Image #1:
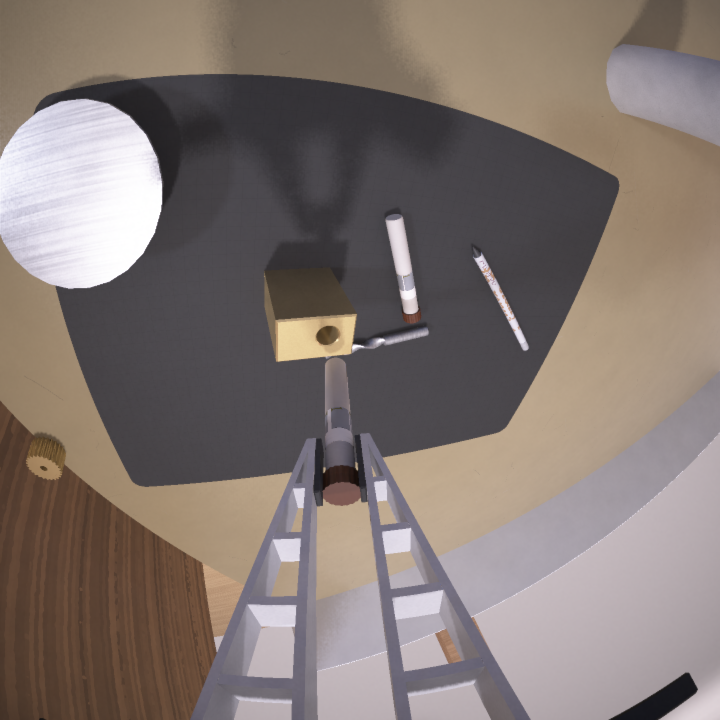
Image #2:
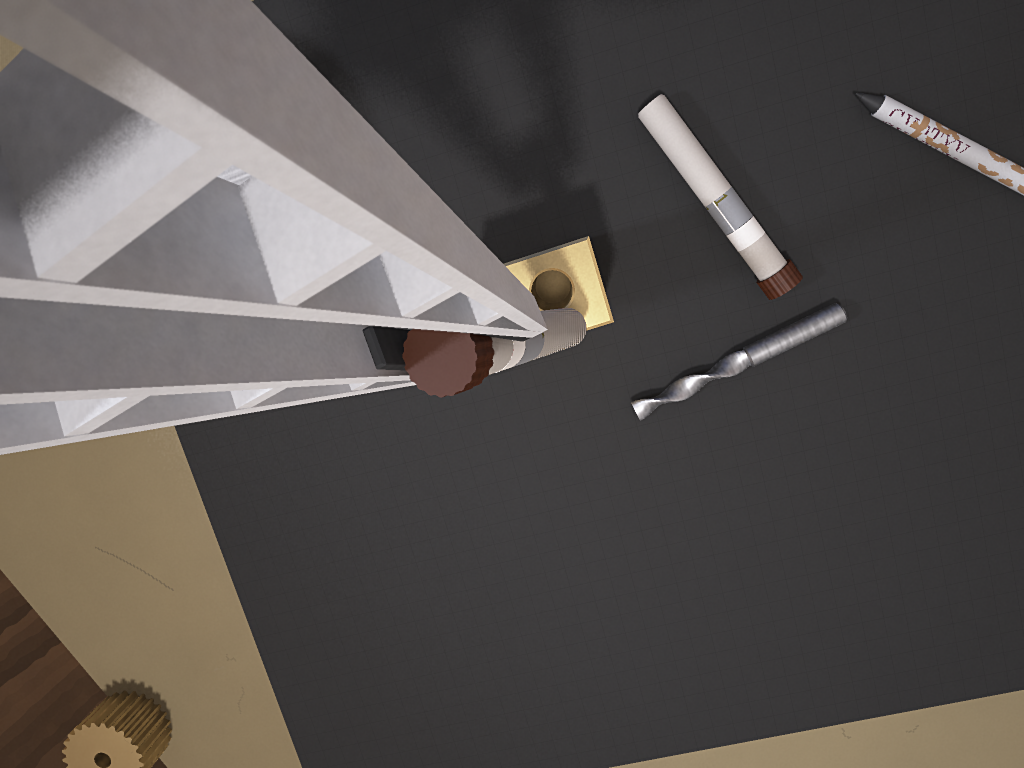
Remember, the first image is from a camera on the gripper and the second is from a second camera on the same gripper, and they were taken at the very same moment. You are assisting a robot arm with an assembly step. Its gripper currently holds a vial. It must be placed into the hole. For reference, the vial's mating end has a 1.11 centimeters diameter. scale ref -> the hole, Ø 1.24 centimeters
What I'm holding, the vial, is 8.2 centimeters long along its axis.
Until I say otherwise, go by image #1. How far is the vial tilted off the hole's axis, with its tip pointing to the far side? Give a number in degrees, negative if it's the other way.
12
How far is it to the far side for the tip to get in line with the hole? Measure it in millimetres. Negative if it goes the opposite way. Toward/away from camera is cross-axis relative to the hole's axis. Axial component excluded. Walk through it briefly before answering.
Tip at [335, 365], hole at [327, 336]
Gap along the axis ≈ 12.1 mm
Pushed straight in, it lands at [329, 351]
Its miss has a component of 14.9 px to the far side
Scale that way ≈ 1.44 px/mm
Offset = 14.9 / 1.44 = 10.3 mm
=> -10.3
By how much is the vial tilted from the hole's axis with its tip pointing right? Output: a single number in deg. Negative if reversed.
11
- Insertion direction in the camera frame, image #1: [-0.31, -0.62, 0.72]
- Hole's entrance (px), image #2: [551, 291]
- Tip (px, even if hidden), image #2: [568, 327]
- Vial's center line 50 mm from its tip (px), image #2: [506, 341]
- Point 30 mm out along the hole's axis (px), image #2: [550, 297]
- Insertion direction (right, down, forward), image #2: [0.07, -0.19, 0.98]
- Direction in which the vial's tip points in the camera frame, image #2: [0.34, -0.14, 0.93]
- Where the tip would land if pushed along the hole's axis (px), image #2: [567, 323]
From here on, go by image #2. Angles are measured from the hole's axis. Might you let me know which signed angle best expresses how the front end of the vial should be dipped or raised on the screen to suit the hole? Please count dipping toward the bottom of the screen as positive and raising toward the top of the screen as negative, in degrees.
-2°
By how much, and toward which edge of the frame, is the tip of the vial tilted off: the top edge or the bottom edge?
2° toward the bottom edge
